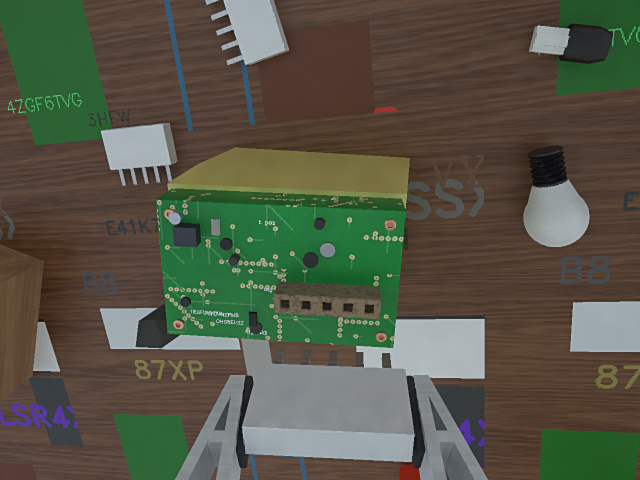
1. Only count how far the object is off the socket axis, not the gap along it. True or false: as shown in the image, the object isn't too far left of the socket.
True
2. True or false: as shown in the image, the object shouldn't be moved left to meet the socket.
False
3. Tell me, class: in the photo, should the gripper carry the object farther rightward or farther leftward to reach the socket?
It should carry it farther leftward.
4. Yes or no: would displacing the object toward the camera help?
No
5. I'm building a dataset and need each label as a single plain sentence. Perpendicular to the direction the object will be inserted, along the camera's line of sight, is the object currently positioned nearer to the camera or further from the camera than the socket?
It is positioned nearer to the camera.
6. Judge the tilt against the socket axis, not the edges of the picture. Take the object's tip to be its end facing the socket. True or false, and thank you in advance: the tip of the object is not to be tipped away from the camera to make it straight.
False
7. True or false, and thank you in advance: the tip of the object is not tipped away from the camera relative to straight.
True
